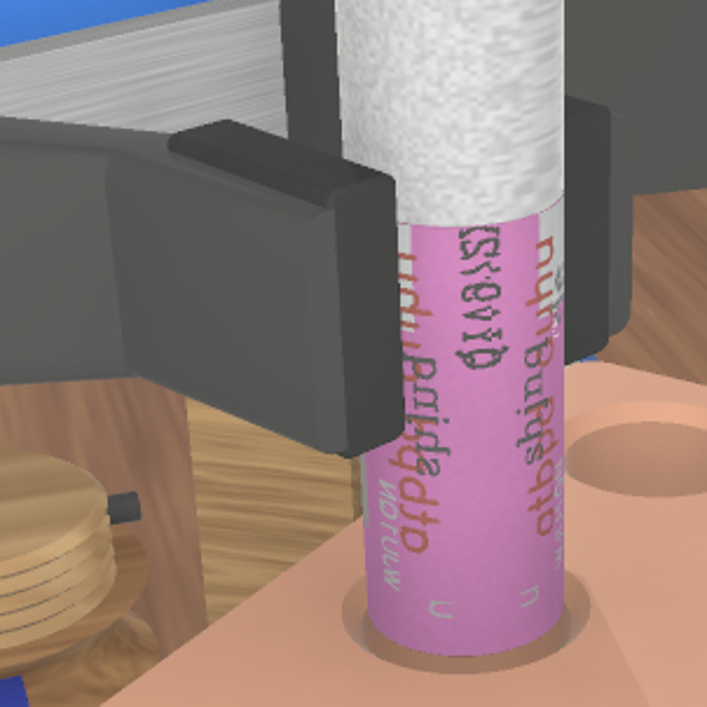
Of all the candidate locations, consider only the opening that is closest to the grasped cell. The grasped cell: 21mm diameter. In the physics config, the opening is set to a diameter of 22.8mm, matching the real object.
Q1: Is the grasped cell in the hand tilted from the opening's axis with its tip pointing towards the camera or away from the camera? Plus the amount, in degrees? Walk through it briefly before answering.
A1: If it were straight, the grasped cell would be seen about 59° from end-on
It's seen about 59° from end-on
Its rear end leans 59 - 59 = 0°
=> 0 degrees
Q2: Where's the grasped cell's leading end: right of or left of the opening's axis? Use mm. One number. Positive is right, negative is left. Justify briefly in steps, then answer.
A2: Tip at (466, 606), opening at (466, 606)
Gap along the axis ≈ 0.2 mm
Pushed straight in, it lands at (466, 607)
Its miss has a component of 0.3 px left
Scale that way ≈ 9.33 px/mm
Offset = 0.3 / 9.33 = 0.0 mm
=> 0.0
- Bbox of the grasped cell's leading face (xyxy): [368, 558, 562, 658]
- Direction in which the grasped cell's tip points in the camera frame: [-0.02, 0.87, 0.48]
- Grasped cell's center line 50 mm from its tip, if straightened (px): (454, 159)
